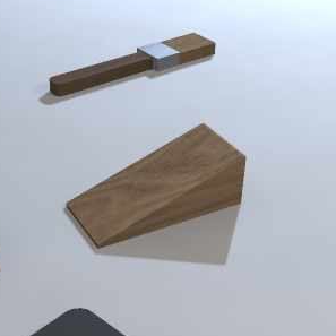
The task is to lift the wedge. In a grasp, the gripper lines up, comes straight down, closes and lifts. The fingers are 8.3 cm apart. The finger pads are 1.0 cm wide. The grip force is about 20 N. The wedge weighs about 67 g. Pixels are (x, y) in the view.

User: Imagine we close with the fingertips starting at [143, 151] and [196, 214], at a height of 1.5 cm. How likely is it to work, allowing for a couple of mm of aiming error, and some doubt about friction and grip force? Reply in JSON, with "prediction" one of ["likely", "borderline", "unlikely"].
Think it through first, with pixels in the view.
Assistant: Way in: clear.
The fingers overlap it by 1.1 cm from their tips.
Width at the pads: 5.1 cm
Once gripped, the pads press on it about 5° from head-on.
Weight: about 67 g
Center of mass: [173, 183], 0.4 cm horizontally from the middle of where it's gripped
The pads can hold that.
Answer: {"prediction": "likely"}
